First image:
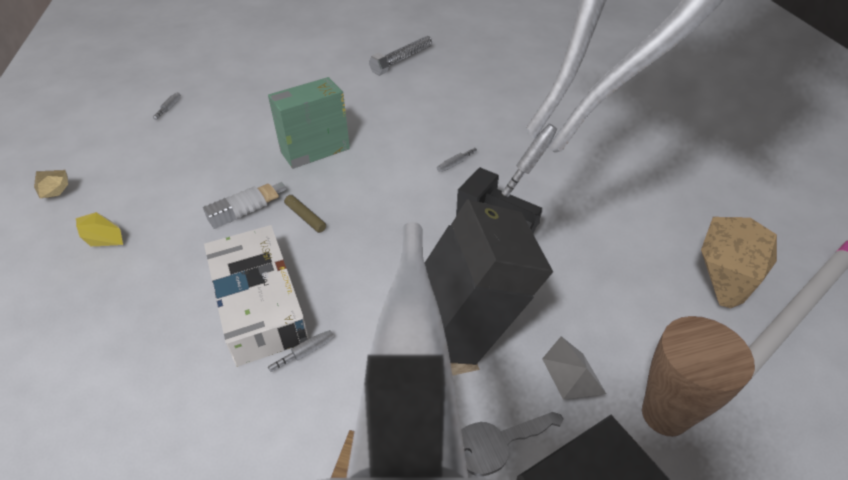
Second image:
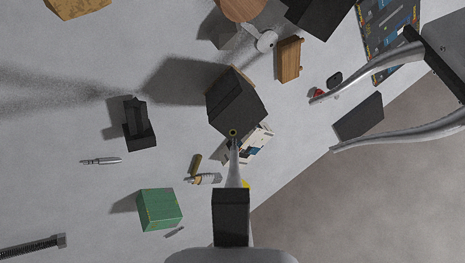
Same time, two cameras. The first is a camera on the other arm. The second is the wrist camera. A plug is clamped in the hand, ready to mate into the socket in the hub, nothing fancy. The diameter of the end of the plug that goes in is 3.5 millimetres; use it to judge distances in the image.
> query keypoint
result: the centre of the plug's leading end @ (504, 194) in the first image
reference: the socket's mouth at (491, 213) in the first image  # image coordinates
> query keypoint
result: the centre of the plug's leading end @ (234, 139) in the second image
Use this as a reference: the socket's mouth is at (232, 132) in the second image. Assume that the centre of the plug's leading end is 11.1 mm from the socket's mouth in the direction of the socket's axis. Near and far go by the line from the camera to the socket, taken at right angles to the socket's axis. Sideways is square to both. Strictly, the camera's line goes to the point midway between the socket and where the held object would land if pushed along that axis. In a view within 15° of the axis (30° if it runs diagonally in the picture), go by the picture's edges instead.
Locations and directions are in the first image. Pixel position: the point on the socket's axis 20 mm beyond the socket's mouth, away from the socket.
(515, 179)
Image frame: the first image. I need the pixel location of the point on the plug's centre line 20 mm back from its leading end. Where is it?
(530, 157)
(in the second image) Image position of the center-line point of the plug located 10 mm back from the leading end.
(234, 145)
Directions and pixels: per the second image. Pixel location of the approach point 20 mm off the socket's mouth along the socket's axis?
(236, 144)
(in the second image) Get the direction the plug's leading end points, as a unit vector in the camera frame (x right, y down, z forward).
[-0.01, -0.48, 0.88]
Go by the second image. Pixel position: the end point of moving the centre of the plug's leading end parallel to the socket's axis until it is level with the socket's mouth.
(232, 132)
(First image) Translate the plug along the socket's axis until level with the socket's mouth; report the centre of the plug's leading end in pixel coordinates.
(491, 213)
